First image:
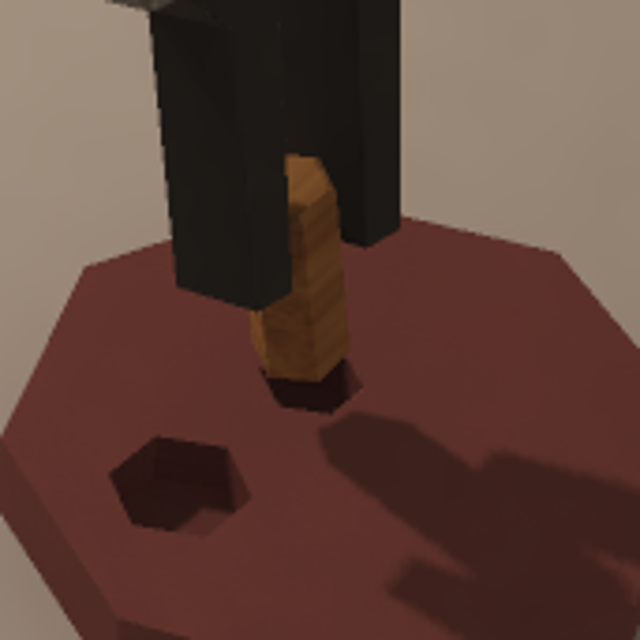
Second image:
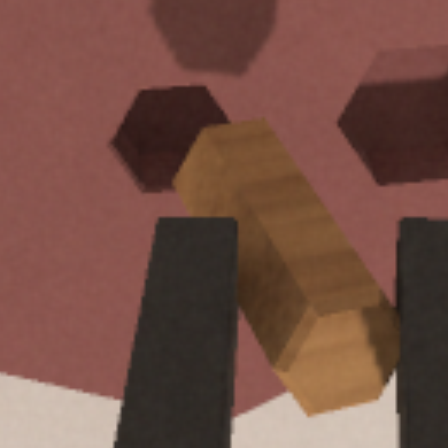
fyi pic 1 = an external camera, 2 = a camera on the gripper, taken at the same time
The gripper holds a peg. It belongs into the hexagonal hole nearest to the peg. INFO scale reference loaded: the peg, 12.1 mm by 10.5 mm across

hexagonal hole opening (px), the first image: (312, 377)
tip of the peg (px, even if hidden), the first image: (301, 349)
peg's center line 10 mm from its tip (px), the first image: (296, 299)
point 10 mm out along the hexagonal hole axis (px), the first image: (318, 320)
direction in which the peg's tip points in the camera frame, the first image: [0.21, 0.60, 0.78]
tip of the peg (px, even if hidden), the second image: (231, 167)
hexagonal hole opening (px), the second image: (174, 138)
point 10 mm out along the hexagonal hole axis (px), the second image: (183, 188)
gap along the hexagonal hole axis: 0.92 cm
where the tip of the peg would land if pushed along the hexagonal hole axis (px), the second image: (220, 122)
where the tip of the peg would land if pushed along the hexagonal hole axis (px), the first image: (296, 401)
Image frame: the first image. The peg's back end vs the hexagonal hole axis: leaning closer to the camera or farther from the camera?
closer
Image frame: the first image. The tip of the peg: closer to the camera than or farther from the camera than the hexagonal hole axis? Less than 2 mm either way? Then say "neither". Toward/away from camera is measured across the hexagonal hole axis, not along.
closer
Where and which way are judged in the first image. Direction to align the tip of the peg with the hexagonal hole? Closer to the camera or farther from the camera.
farther
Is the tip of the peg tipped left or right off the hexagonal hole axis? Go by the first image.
right
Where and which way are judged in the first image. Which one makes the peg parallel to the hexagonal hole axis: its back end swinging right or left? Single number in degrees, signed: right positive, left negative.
7
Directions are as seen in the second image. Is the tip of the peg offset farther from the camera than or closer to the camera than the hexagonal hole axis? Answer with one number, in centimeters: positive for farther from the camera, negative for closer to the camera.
-0.05
